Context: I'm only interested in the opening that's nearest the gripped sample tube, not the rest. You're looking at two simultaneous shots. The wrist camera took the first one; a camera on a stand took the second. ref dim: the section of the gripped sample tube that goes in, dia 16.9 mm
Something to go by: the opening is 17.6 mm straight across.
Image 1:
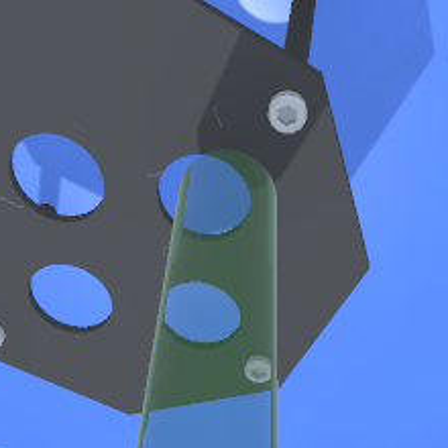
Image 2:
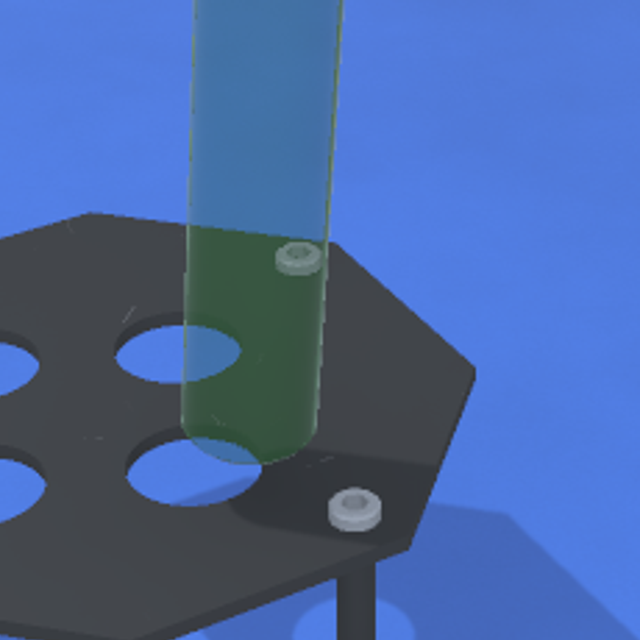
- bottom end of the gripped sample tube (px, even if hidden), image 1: (228, 195)
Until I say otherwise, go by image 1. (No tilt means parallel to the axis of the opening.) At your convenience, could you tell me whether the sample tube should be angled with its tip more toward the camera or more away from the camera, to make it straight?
Toward
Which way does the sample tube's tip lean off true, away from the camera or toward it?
Away
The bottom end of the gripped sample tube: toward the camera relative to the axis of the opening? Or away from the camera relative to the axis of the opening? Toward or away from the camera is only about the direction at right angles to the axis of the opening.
toward
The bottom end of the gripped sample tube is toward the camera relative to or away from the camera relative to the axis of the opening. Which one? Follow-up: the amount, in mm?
toward, 7.5 mm
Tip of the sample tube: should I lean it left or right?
Right.
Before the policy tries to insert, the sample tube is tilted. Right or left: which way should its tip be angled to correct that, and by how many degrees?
Right, 4 degrees
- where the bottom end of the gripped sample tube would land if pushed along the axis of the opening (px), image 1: (233, 169)
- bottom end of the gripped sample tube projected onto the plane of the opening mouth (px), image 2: (251, 483)
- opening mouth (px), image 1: (203, 199)
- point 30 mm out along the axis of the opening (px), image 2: (184, 264)
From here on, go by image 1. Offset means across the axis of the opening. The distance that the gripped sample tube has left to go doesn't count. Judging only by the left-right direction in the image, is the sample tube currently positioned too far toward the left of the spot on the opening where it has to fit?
No
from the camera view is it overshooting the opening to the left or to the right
to the right
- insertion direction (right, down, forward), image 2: [0.00, 0.88, 0.47]
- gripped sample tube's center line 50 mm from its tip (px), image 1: (213, 374)
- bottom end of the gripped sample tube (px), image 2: (249, 426)
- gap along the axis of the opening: 8.8 mm
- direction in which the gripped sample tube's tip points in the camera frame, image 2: [-0.07, 0.85, 0.53]
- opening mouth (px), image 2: (194, 464)
